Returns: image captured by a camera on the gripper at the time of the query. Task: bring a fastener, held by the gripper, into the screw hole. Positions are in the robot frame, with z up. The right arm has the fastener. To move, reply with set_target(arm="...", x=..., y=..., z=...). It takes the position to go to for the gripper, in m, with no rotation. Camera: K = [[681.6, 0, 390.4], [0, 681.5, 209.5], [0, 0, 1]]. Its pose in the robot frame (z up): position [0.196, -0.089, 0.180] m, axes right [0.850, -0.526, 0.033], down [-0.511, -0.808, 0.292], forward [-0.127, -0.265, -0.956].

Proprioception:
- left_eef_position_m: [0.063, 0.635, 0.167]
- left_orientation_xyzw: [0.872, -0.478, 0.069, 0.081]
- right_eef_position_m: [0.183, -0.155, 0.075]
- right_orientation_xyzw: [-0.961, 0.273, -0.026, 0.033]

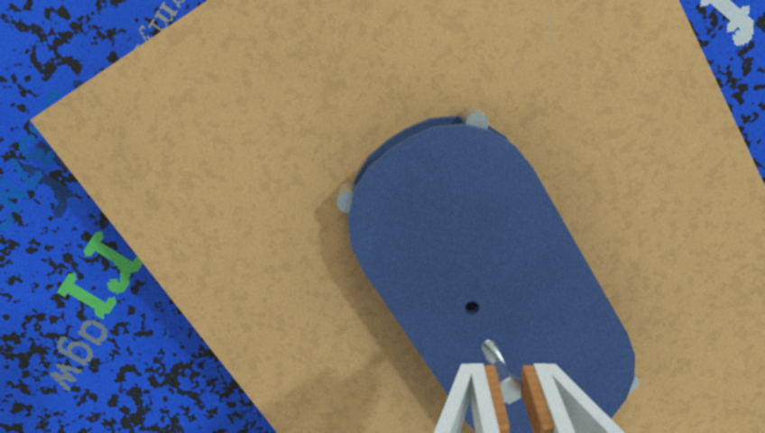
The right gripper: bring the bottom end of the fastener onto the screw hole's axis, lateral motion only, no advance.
set_target(arm="right", x=0.182, y=-0.158, z=0.075)

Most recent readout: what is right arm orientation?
[-0.961, 0.273, -0.026, 0.033]

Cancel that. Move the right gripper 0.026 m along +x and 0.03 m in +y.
set_target(arm="right", x=0.209, y=-0.125, z=0.075)
